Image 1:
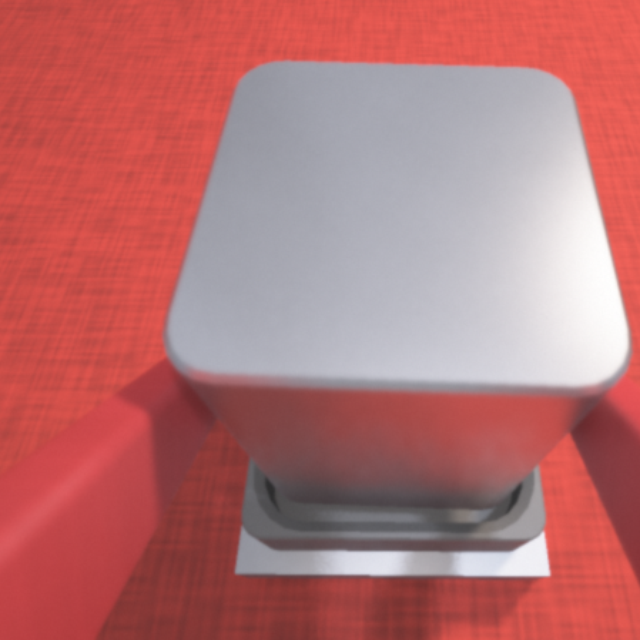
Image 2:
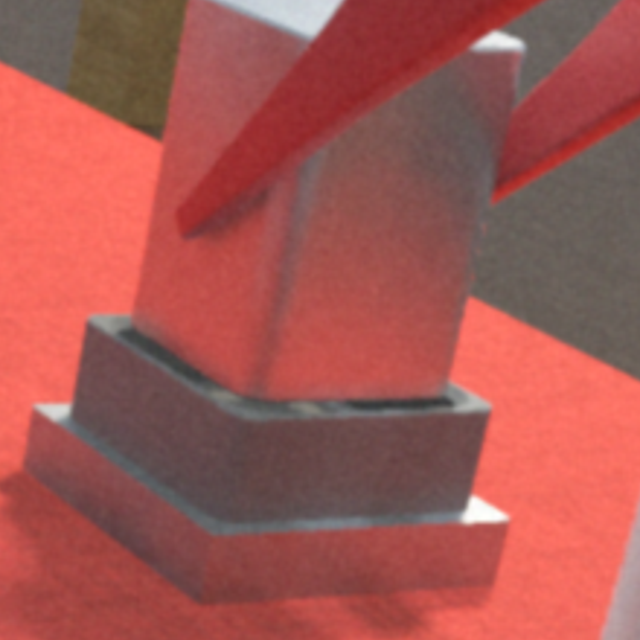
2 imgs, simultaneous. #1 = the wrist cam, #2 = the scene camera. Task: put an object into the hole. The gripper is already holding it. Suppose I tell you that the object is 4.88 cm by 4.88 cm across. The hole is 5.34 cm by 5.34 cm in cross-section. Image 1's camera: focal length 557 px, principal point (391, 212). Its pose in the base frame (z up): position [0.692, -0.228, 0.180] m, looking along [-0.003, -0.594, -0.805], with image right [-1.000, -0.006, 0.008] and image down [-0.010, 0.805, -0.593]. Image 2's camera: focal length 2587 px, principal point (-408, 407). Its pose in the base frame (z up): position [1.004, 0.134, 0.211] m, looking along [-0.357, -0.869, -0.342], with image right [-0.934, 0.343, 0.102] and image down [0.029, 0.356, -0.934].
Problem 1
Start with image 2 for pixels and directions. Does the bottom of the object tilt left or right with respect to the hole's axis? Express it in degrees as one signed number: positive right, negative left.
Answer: 0.0
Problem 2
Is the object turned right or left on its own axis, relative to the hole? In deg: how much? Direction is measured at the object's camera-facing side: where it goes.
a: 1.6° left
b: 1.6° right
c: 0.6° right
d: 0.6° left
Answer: a
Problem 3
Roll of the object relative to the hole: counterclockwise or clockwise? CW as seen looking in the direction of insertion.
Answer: Clockwise
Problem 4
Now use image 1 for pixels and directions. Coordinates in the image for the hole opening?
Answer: (394, 385)
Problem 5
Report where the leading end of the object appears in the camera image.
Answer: (394, 385)
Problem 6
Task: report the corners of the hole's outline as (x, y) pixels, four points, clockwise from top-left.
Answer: (288, 279), (500, 281), (530, 521), (256, 519)
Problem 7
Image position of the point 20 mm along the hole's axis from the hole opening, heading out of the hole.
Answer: (395, 349)
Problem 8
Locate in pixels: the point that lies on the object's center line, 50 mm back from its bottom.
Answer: (398, 271)
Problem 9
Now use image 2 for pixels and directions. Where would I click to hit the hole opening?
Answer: (284, 360)
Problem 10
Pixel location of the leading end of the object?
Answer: (284, 359)
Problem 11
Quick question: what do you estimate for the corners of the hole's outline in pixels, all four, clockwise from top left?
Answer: (100, 318), (317, 314), (478, 403), (246, 411)
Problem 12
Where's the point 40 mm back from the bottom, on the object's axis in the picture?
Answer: (324, 165)
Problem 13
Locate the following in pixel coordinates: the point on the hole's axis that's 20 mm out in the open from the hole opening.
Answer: (303, 264)
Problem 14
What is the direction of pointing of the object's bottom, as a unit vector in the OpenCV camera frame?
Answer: [-0.10, 0.93, 0.34]
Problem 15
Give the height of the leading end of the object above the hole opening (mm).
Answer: 0.2 mm
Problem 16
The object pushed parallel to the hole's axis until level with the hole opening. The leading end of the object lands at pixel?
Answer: (284, 360)
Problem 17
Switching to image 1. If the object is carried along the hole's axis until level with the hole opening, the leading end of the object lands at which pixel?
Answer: (394, 385)
